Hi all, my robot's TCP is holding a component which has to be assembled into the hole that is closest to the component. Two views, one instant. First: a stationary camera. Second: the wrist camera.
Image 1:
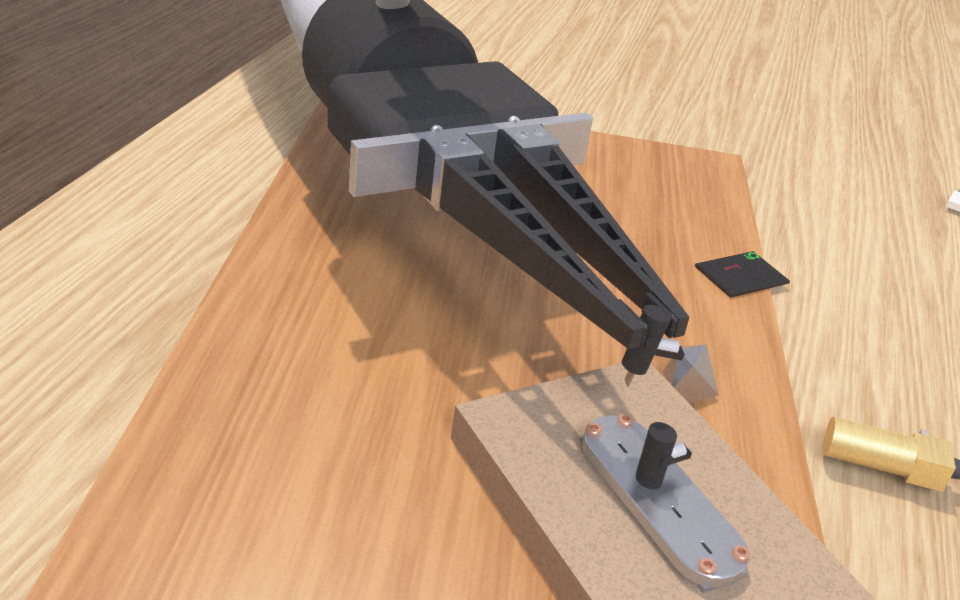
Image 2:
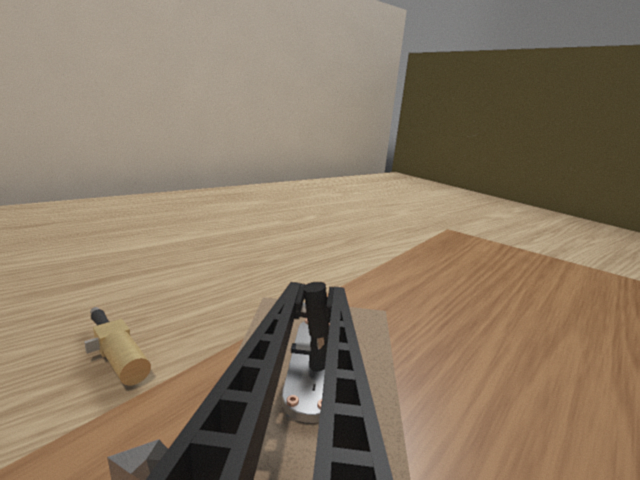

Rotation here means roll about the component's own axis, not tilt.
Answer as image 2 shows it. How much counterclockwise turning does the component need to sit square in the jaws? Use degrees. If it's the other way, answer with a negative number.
24
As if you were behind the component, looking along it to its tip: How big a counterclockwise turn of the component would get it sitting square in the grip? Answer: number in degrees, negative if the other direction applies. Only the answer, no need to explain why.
24
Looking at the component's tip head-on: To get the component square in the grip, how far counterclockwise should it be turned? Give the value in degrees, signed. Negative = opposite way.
-24
